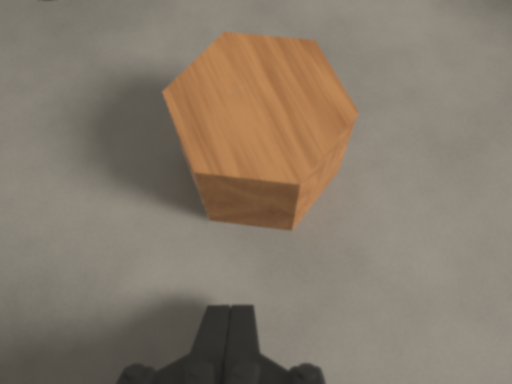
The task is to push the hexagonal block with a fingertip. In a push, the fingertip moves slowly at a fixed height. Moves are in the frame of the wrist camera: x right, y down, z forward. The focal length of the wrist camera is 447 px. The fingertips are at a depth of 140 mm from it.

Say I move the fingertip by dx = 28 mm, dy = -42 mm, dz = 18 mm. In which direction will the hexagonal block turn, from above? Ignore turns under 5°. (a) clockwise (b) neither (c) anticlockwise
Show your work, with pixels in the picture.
The push goes from (231, 328) to (314, 195).
In the picture, it goes mostly up.
The center of mass is at (259, 135). Projected to the push's height, it's at (259, 150).
The push's line passes right of the center of mass.
Pushing up, right of the center of mass, turns it counterclockwise.
Answer: c
